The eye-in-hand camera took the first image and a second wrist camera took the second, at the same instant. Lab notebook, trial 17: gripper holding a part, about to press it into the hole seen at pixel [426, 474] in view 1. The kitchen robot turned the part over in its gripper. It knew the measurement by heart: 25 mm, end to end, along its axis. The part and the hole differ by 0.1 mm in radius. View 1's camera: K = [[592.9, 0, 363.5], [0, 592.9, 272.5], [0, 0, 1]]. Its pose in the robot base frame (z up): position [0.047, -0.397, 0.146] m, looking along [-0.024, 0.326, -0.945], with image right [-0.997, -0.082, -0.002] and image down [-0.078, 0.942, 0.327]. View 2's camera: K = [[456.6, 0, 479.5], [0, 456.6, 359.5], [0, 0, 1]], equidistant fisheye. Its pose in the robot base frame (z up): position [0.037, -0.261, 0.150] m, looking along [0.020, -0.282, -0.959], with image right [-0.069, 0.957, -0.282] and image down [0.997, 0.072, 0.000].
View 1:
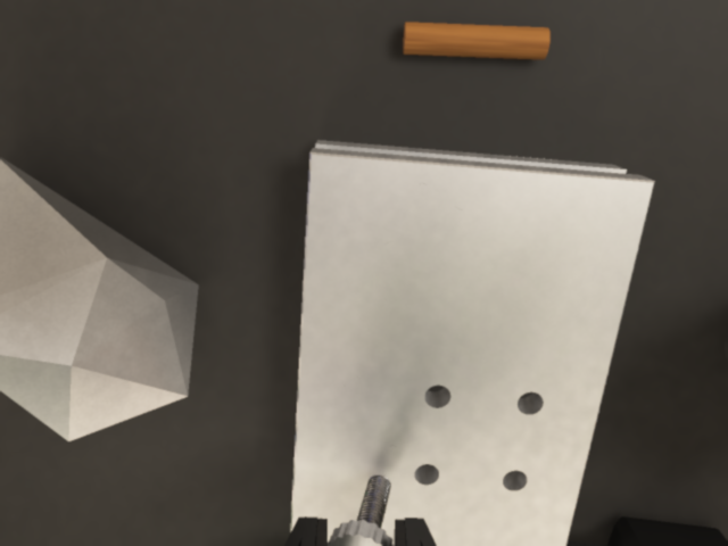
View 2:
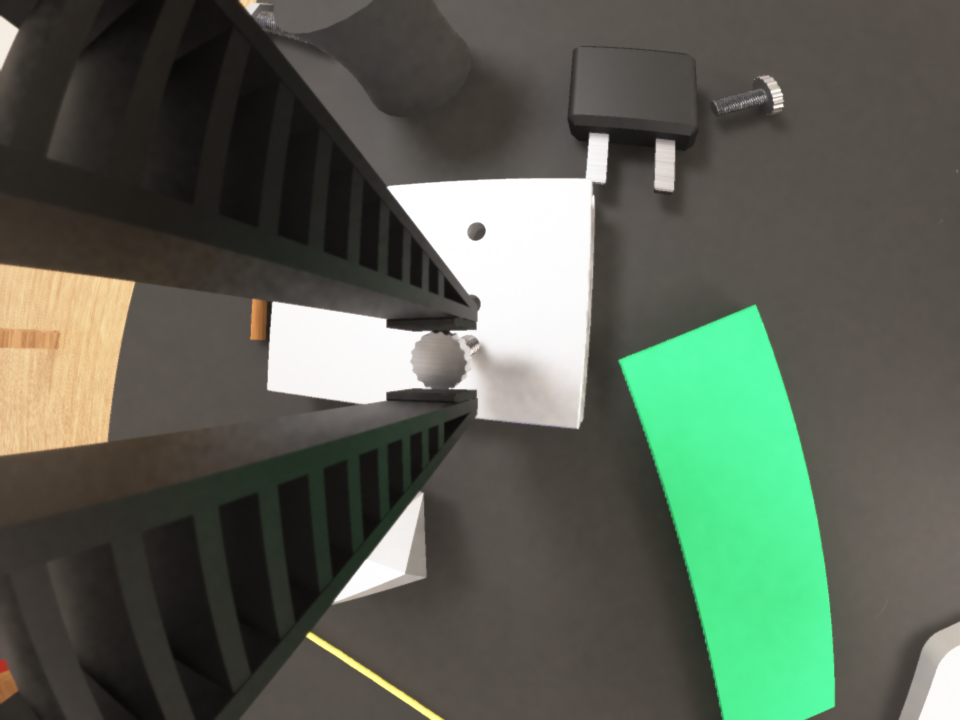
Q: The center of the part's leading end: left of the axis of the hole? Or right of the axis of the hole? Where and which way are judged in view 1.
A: Left
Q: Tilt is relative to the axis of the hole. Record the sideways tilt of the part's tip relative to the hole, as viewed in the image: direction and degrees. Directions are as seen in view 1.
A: Right, 11°
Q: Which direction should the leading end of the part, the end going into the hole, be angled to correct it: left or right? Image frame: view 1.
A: left
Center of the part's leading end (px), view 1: (379, 483)
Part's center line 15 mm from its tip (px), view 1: (368, 527)
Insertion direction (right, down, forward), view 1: [0.00, -0.33, 0.95]
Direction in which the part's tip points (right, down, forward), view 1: [0.20, -0.32, 0.93]
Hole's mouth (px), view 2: (471, 304)
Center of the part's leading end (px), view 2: (469, 344)
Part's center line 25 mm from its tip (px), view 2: (438, 361)
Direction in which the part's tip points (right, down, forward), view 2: [0.28, -0.20, 0.94]
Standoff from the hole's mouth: 2.8 mm
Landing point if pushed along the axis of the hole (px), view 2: (472, 344)
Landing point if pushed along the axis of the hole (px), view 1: (379, 476)
